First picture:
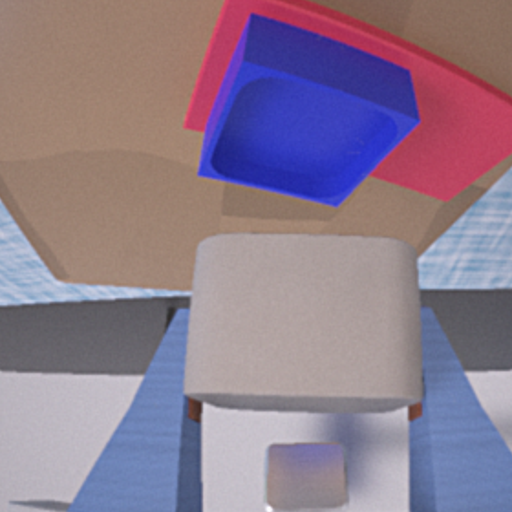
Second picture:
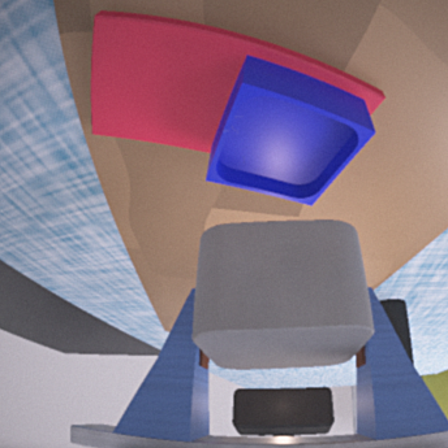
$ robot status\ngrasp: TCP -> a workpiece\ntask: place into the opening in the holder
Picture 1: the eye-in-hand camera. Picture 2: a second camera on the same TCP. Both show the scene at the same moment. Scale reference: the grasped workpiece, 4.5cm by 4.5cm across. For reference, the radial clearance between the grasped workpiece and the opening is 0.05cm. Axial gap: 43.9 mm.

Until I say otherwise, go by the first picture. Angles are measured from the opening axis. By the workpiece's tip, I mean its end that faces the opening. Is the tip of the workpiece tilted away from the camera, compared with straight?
No

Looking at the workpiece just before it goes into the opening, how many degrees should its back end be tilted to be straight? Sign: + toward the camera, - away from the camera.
+3°

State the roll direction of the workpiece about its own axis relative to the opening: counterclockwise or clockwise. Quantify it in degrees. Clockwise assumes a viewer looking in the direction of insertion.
23° counterclockwise

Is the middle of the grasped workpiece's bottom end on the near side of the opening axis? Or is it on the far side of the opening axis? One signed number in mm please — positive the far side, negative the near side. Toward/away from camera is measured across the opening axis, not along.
-5.8

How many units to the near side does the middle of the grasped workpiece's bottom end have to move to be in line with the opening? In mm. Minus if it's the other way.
-5.8

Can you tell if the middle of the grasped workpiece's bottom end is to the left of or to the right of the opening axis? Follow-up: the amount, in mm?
2.3 mm right

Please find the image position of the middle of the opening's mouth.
(299, 147)

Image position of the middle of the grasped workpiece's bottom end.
(306, 276)

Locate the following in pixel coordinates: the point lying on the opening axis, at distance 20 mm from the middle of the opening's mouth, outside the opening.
(298, 203)

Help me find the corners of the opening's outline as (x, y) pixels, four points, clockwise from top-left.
(247, 68), (410, 123), (334, 203), (204, 173)

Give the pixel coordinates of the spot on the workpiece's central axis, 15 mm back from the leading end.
(305, 339)

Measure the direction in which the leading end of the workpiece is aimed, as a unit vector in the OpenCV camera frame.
[0.02, -0.97, 0.25]

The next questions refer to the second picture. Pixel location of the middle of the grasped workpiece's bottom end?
(279, 262)

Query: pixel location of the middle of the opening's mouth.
(284, 154)

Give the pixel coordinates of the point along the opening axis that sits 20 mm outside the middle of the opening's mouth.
(285, 193)

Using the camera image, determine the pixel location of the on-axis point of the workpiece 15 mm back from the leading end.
(281, 305)

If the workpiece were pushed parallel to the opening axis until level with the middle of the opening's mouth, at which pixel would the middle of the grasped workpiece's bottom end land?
(278, 165)

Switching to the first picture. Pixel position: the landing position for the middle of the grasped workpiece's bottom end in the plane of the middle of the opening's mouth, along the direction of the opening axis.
(308, 133)
